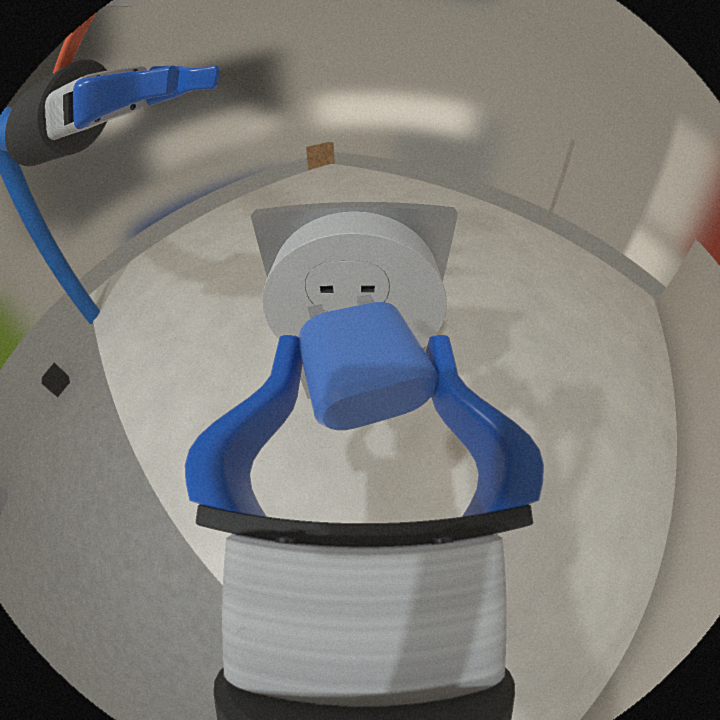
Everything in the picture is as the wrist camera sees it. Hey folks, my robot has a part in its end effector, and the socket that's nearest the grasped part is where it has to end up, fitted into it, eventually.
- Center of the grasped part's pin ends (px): [339, 303]
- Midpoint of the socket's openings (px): [347, 289]
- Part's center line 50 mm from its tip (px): [376, 394]
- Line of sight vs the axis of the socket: 39 degrees
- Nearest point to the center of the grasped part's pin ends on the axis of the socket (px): [344, 322]
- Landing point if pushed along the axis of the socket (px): [342, 270]
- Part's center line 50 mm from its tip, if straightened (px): [331, 407]
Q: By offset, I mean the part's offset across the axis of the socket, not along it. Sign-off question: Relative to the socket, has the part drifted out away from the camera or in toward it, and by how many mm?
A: In toward the camera, 11.7 mm
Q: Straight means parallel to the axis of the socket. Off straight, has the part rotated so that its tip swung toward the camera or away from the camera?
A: Away from the camera
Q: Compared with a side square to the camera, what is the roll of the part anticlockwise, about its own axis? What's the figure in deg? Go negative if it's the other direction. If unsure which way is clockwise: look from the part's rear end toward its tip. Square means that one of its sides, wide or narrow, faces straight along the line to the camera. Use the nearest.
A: -13
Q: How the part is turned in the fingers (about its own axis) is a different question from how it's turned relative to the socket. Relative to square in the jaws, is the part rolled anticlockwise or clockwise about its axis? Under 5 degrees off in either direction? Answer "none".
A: none
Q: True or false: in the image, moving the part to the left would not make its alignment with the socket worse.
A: False
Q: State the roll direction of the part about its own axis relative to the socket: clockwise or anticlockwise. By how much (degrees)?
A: 0 degrees
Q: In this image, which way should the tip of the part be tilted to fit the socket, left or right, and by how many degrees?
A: Right, 17 degrees
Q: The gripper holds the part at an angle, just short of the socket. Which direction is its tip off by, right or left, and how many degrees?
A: Left, 17 degrees
